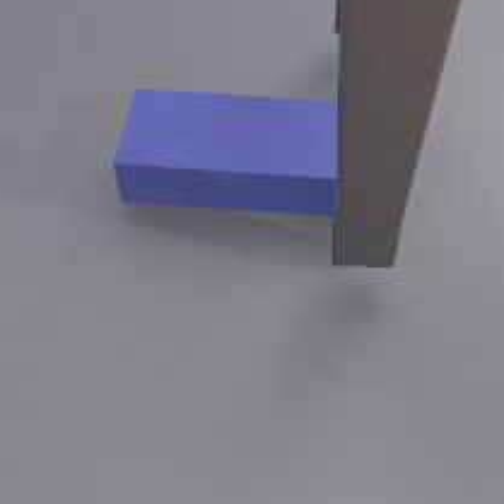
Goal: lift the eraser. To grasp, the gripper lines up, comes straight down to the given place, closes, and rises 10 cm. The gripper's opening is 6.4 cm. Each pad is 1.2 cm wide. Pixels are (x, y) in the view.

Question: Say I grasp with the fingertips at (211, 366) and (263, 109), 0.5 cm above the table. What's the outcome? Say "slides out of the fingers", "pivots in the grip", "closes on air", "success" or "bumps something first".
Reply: success
